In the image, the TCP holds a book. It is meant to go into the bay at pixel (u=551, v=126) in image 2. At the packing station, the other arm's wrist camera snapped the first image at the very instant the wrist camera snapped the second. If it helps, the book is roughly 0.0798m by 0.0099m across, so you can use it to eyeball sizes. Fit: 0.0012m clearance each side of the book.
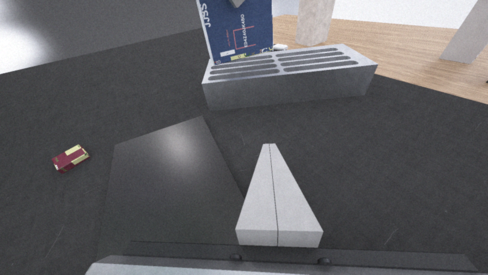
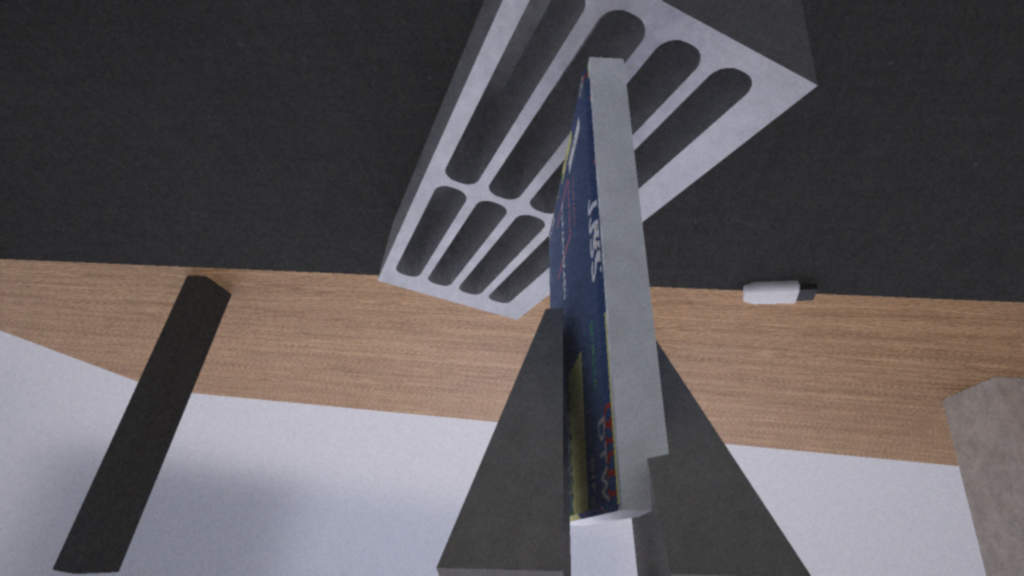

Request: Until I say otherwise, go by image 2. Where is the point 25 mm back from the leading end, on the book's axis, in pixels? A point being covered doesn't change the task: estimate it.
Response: [582, 241]
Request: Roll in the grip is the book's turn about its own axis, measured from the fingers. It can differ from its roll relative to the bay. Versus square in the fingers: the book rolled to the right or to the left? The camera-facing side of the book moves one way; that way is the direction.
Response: Right
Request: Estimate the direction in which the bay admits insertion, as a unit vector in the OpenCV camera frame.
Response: [0.12, -0.89, 0.44]
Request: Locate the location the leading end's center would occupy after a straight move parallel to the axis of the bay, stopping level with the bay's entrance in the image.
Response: [580, 145]
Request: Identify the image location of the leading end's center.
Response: [578, 170]
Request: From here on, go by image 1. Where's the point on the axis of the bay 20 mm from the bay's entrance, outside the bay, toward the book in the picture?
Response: [241, 51]
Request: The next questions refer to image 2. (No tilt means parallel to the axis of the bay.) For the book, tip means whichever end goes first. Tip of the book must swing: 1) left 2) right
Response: 2
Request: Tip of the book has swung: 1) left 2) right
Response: 1
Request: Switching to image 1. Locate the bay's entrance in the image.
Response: [243, 69]
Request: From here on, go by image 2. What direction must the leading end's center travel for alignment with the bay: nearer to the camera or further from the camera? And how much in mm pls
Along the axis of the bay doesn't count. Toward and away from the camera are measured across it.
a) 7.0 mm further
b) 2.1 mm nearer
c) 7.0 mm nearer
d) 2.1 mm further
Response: c
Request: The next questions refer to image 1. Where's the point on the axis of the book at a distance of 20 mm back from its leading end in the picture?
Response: [241, 38]
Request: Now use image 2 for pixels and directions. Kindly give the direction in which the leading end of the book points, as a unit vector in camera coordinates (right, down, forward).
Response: [0.02, -0.90, 0.44]
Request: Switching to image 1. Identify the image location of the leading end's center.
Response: [243, 57]
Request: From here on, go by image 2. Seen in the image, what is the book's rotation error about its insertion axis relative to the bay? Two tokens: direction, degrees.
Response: anticlockwise 21
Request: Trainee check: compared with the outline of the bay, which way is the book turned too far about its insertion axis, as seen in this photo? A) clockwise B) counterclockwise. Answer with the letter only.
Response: B
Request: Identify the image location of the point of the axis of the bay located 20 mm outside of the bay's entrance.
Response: [544, 179]
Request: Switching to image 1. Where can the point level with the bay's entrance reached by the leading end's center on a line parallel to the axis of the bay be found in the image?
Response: [244, 65]
